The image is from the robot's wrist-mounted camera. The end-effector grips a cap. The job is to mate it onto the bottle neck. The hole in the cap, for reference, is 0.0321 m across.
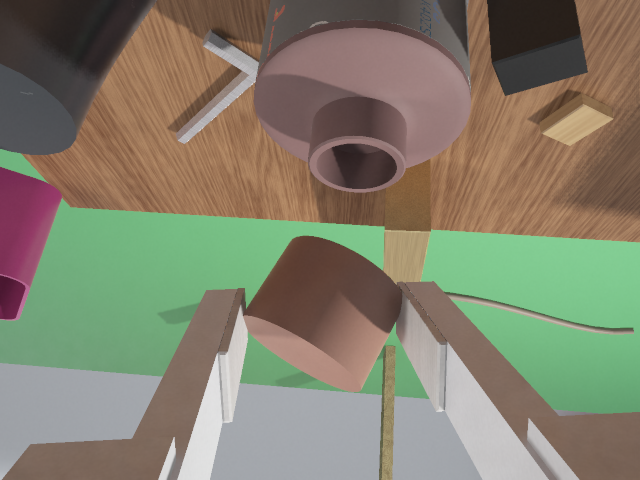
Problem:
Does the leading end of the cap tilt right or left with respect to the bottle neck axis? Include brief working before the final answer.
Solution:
Leading end at [345, 275]
20 mm back along its center line: [309, 336]
If it were straight, that would be at [340, 345]
The difference has a component of 31.0 px left
At about 3.78 px/mm, that's 31.0 / 3.78 = 8.2 mm
Its back end leans asin(8.2 / 20) = 24° that way, so its leading end points right
Answer: right
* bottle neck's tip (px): [356, 167]
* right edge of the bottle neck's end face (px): [403, 170]
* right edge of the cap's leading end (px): [404, 305]
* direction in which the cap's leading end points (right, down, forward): [0.49, -0.78, 0.39]
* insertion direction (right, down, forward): [0.09, -0.90, 0.44]
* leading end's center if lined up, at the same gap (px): [348, 275]
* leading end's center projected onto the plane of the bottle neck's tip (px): [353, 168]
